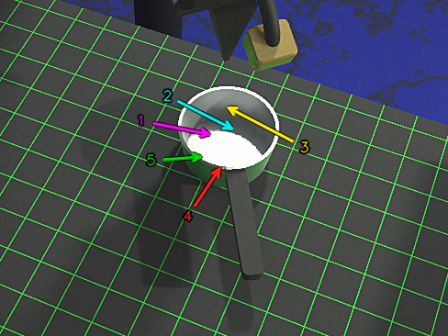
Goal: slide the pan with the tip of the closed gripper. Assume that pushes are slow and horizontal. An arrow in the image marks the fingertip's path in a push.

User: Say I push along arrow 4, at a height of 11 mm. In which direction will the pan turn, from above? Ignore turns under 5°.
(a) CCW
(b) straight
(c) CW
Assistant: b
